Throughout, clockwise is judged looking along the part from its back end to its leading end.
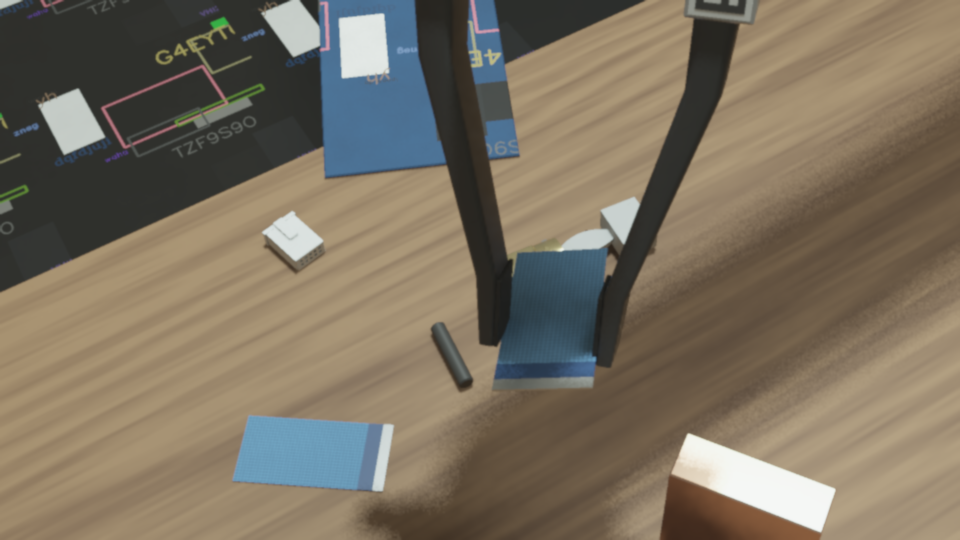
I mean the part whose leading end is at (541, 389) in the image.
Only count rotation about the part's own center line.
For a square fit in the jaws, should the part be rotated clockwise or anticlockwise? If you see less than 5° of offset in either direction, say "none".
Anticlockwise

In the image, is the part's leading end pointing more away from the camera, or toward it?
Toward
